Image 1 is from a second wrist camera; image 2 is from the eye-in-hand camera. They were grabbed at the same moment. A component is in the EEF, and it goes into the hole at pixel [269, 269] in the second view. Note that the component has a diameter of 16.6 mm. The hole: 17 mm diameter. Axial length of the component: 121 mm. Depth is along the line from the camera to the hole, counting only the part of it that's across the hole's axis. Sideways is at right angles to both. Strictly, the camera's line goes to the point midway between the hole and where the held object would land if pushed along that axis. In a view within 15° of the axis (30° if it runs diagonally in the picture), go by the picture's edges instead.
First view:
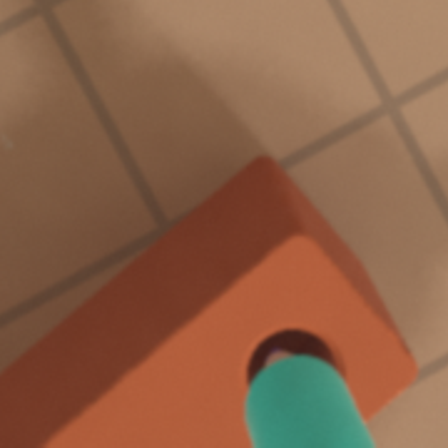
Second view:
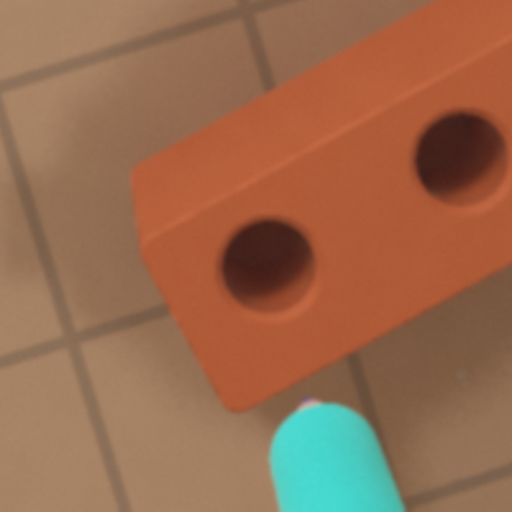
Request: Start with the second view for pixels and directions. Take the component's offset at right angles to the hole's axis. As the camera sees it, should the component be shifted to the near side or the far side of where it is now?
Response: the near side
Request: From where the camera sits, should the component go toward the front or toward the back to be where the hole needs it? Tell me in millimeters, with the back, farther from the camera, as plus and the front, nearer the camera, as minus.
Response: -15.1 mm
